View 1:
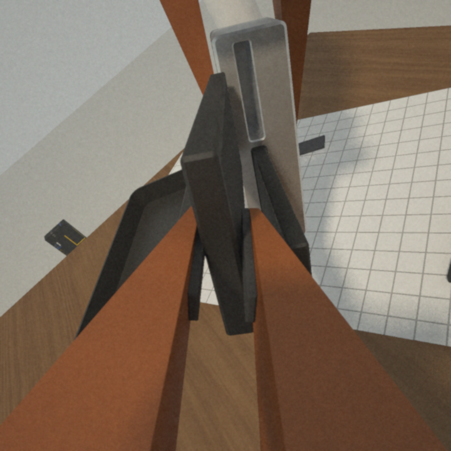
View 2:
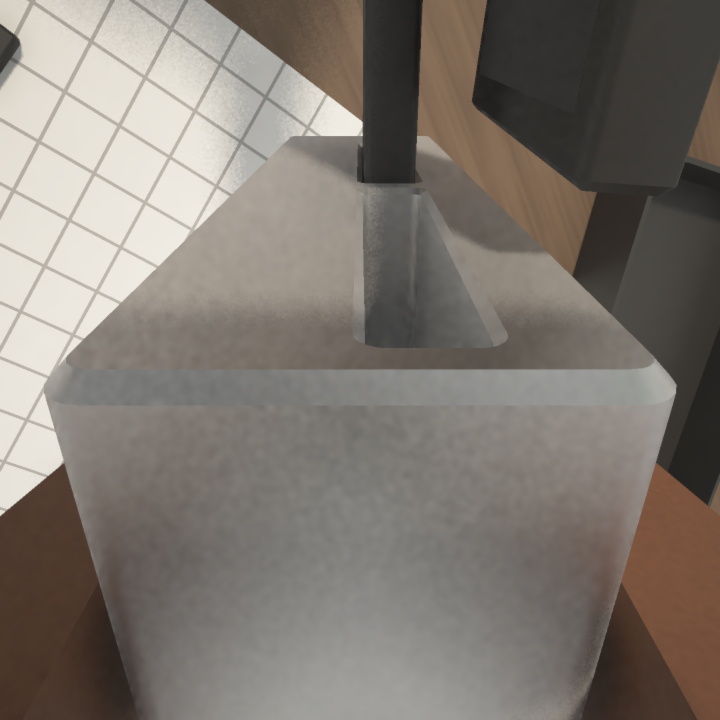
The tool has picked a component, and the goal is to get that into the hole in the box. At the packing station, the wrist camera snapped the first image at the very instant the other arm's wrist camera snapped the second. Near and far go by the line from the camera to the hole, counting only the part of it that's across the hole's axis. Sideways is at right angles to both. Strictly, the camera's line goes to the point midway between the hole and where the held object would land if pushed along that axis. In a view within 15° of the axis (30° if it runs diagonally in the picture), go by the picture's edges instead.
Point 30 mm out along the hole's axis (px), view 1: [257, 108]
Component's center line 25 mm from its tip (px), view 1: [226, 136]
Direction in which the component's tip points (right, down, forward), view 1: [0.01, -0.50, 0.87]
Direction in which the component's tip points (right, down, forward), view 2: [-0.07, 0.86, 0.50]
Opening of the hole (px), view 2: [404, 235]
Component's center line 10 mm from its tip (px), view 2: [558, 38]
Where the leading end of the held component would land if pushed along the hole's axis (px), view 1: [225, 119]
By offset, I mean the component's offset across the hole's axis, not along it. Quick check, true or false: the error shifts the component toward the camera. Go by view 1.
False
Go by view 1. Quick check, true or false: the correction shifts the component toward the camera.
True
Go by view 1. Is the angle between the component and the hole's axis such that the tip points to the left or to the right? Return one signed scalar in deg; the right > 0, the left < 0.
3.1
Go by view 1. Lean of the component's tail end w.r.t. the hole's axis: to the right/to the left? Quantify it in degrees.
3.1° left
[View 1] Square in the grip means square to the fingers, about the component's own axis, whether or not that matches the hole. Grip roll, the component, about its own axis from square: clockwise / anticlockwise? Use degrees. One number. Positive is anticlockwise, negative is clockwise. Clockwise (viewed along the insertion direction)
12.5
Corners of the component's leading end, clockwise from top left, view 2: [476, 108], [516, 111], [660, 196], [581, 190]
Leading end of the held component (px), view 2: [537, 138]
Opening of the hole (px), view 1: [249, 94]
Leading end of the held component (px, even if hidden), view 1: [226, 123]
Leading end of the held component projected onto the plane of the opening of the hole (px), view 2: [528, 213]
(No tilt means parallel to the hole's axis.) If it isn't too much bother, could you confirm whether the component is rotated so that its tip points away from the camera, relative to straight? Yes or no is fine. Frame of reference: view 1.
Yes
